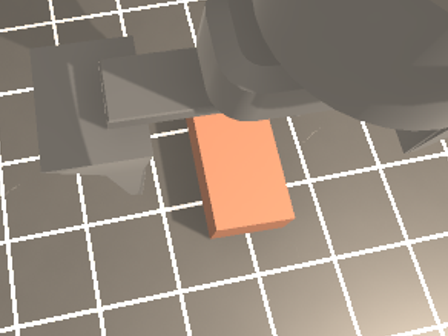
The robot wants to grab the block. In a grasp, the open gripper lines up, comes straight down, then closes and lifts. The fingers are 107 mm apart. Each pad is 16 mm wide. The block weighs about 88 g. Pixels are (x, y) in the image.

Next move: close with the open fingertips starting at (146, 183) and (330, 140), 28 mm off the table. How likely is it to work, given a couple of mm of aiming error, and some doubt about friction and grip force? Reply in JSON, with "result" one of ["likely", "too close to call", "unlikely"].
{"result": "too close to call"}
